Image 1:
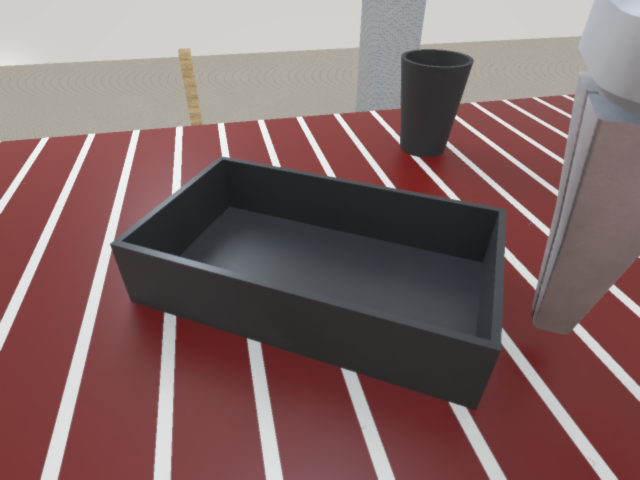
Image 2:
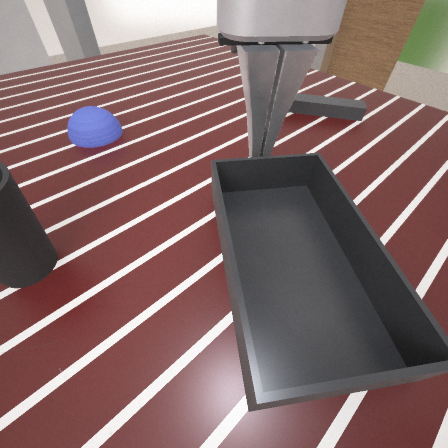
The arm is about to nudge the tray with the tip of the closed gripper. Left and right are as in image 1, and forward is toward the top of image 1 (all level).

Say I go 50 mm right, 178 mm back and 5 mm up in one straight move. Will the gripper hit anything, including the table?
No.
